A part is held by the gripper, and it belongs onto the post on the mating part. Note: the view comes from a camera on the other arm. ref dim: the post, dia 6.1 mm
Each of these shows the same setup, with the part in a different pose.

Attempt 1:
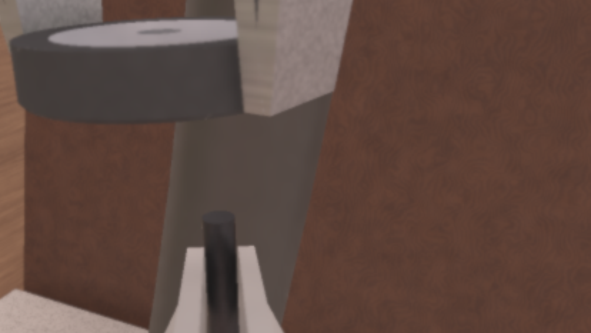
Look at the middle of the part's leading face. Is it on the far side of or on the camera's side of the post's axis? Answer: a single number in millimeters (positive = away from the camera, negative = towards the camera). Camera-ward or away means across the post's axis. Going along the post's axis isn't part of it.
-9
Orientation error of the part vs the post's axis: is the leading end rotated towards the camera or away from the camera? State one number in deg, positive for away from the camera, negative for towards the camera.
-3
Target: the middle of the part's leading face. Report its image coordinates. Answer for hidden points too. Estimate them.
(163, 92)
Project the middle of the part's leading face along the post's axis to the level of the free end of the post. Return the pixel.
(175, 239)
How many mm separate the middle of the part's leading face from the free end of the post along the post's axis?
26 mm

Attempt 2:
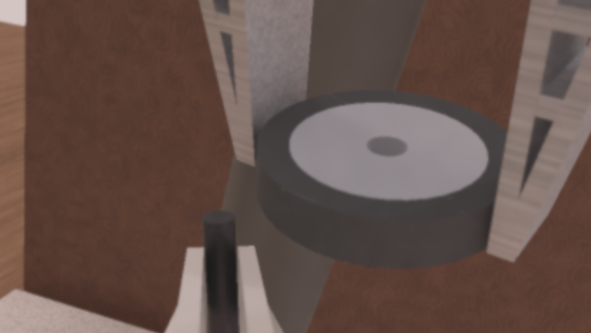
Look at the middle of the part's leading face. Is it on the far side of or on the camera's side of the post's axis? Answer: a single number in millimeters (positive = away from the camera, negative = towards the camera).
-1
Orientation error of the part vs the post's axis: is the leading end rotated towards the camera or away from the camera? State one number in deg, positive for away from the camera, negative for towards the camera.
+12
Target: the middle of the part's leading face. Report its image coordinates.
(382, 193)
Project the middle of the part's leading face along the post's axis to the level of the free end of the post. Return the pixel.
(381, 216)
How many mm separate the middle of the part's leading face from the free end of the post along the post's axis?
5 mm

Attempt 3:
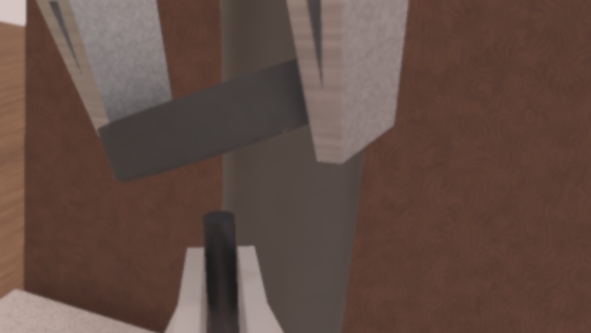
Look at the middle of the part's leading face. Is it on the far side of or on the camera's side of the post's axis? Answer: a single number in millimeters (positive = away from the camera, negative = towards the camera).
-4
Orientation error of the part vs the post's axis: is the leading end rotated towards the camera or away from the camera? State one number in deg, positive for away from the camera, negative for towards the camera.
-15
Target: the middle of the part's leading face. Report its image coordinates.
(241, 140)
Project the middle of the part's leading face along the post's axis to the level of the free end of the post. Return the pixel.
(245, 223)
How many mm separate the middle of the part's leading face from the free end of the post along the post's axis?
15 mm

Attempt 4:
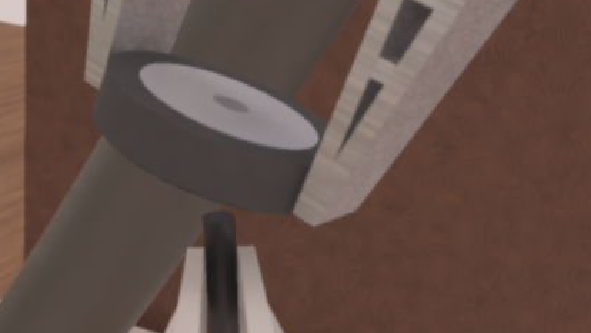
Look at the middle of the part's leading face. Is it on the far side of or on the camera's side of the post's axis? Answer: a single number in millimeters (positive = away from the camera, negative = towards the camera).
+3
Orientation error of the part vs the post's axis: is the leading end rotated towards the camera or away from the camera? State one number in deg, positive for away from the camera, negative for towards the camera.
+4
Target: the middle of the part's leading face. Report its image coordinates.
(212, 151)
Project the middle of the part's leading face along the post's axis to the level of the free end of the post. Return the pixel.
(216, 210)
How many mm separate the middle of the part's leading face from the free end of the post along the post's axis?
12 mm

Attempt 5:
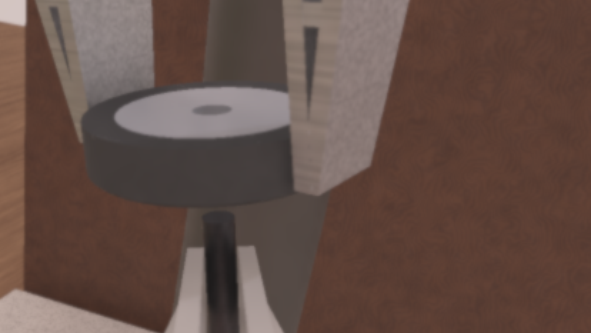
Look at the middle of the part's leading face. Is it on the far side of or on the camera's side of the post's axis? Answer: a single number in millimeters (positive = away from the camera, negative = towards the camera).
0
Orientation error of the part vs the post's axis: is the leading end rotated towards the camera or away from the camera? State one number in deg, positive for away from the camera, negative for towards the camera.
0
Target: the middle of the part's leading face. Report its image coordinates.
(215, 162)
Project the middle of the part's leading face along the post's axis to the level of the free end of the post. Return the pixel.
(218, 216)
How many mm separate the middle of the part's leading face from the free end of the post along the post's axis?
11 mm

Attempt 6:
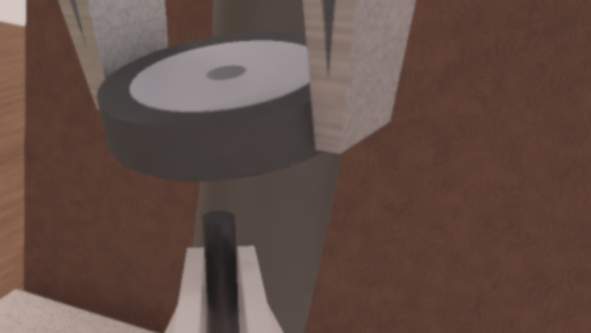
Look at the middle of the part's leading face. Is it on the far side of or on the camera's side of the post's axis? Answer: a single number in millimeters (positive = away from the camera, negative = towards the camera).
+2
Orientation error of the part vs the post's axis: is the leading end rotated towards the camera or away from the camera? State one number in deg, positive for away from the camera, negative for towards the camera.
+7
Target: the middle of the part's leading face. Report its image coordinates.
(234, 123)
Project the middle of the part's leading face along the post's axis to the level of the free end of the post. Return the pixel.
(238, 211)
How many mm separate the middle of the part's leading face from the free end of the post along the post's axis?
17 mm

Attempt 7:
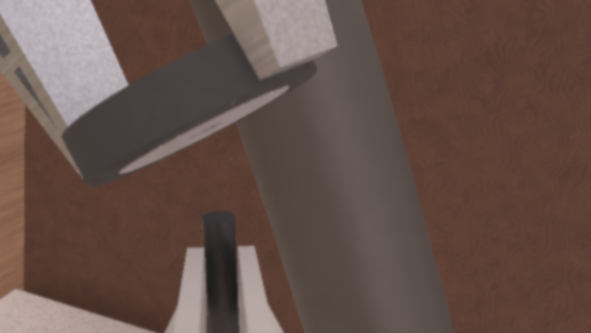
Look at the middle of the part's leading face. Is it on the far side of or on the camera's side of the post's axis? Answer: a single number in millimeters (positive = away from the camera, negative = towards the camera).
0
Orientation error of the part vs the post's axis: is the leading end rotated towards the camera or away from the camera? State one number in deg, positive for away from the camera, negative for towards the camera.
-20
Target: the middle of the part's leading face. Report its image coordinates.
(204, 130)
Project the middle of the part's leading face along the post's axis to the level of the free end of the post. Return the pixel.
(210, 217)
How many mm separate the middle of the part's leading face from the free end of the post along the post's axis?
17 mm

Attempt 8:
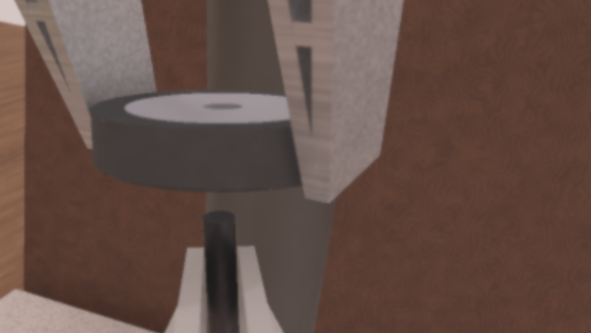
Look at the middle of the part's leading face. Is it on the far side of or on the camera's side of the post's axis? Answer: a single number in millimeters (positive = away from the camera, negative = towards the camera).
-1
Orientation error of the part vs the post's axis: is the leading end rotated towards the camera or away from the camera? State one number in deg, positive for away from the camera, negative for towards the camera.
-6
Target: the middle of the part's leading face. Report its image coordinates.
(222, 160)
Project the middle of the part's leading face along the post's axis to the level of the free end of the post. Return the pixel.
(226, 219)
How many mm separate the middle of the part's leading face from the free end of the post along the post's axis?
11 mm
